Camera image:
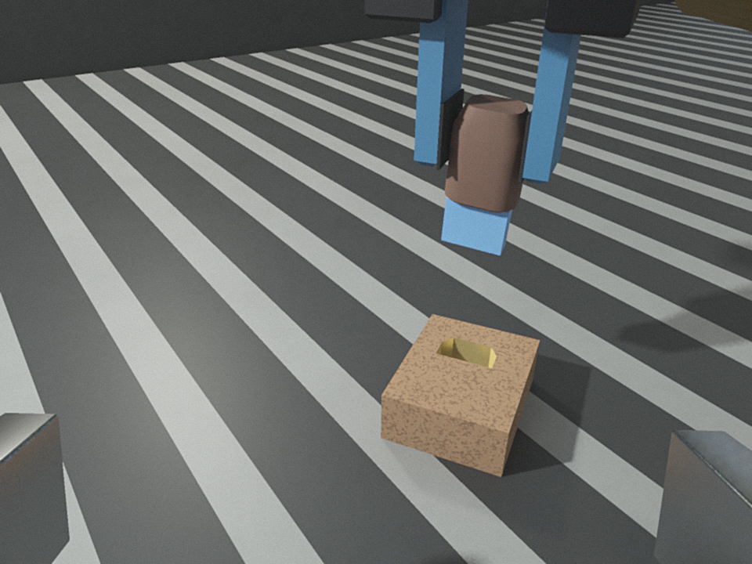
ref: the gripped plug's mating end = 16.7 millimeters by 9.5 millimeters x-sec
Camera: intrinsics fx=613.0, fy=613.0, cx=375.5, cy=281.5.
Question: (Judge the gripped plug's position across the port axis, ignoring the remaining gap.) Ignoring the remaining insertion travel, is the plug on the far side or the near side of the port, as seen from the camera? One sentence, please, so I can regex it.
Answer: It is on the far side.
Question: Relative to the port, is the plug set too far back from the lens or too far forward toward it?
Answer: Too far back from the lens, 7 mm.
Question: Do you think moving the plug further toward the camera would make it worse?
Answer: No
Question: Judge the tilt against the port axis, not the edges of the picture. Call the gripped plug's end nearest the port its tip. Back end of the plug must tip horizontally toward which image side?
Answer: Left
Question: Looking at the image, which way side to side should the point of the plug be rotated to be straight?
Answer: Right
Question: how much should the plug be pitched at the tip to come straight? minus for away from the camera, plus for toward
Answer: +5°
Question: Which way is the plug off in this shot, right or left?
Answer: It's off to the left.
